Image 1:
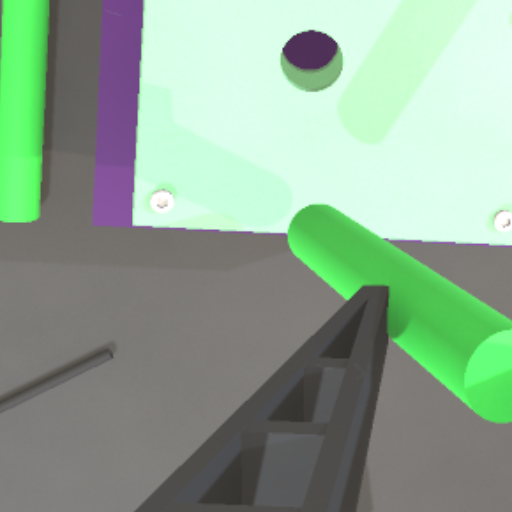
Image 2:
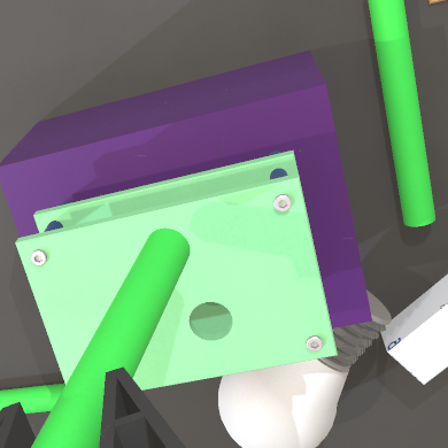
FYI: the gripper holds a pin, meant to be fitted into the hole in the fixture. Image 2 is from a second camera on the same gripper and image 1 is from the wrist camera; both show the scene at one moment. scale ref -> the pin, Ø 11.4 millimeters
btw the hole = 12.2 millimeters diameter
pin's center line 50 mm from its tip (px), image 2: (104, 373)

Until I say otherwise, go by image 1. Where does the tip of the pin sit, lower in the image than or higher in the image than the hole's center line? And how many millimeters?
lower, 30.3 mm

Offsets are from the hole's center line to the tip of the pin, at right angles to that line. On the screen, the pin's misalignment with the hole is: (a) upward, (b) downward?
(b) downward
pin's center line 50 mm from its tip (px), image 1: (404, 298)
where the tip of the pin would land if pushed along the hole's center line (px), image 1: (315, 210)
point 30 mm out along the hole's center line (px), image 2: (207, 376)
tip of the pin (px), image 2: (168, 247)
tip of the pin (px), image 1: (317, 233)
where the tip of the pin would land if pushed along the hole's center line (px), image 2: (172, 226)
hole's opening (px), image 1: (311, 61)

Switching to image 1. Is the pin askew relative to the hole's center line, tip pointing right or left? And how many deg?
left, 14°
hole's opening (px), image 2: (210, 321)

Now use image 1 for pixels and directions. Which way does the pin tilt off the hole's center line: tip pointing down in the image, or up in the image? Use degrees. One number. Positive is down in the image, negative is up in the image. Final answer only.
5

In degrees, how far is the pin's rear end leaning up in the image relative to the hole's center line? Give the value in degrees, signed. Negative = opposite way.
5
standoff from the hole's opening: 15.6 mm
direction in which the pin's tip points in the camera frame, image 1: [-0.42, -0.11, 0.90]
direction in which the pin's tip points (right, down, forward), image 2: [0.31, -0.53, 0.79]
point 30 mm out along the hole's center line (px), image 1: (315, 88)

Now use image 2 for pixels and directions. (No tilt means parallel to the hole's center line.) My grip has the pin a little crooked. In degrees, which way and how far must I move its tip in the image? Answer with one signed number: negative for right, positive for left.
10°

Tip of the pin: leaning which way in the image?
Right
